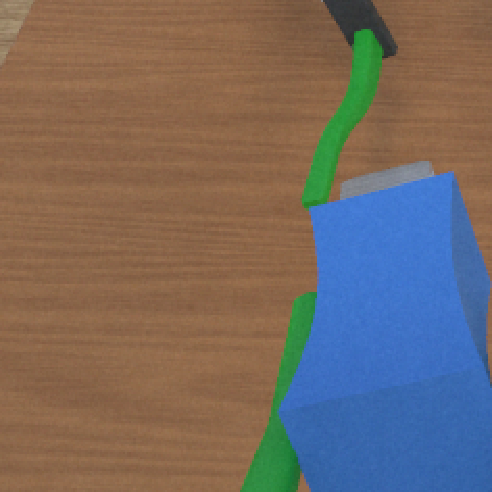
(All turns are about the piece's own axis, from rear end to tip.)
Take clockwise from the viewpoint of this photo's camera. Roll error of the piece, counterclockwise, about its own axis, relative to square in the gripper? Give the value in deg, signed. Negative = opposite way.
20
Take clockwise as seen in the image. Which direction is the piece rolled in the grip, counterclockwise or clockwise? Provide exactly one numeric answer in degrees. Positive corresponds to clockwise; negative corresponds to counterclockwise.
-20
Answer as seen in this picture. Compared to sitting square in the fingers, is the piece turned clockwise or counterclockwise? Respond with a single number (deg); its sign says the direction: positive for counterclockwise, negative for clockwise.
20
